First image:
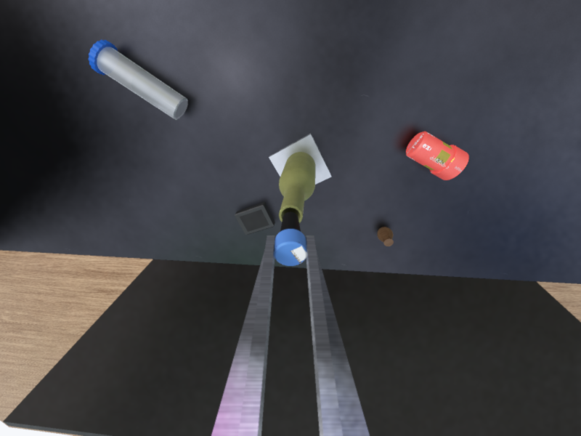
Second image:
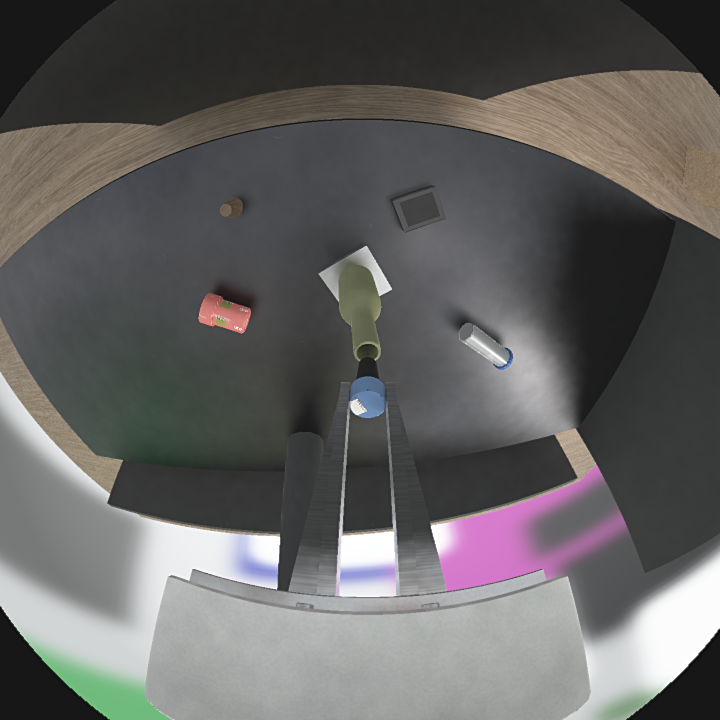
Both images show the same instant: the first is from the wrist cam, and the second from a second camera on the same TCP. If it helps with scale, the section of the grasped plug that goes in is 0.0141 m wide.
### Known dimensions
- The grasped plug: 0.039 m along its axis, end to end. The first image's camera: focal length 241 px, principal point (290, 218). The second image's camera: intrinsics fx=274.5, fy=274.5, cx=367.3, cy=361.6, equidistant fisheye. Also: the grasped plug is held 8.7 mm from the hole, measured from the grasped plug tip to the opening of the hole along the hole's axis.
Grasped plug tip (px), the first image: (290, 218)
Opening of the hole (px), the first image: (290, 216)
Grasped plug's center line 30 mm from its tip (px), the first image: (290, 245)
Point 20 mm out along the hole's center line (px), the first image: (287, 230)
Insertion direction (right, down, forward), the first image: [0.10, -0.49, 0.87]
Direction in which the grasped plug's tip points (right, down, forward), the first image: [0.00, -0.57, 0.82]
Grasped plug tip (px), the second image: (367, 364)
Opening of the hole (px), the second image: (367, 352)
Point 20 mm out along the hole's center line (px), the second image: (370, 372)
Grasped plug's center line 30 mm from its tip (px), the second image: (367, 395)
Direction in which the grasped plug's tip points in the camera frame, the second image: [0.00, -0.57, 0.82]
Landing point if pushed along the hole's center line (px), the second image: (366, 356)
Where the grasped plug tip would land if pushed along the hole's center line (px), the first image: (291, 212)

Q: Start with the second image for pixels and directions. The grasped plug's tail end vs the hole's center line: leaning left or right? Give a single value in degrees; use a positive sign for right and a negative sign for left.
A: -4.9

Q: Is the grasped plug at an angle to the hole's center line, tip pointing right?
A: Yes

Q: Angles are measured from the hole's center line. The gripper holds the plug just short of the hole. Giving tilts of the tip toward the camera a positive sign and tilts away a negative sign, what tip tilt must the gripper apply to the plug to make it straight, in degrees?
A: +5.6°

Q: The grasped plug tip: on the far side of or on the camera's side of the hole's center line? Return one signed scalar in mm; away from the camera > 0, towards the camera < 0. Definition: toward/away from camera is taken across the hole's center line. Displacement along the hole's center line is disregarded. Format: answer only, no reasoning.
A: +2.7

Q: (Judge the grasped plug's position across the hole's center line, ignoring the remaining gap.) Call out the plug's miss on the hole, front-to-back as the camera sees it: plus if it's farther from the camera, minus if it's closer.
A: +2.7 mm

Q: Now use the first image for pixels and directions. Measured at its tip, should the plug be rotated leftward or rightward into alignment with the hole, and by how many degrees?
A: Rightward, 6.3°
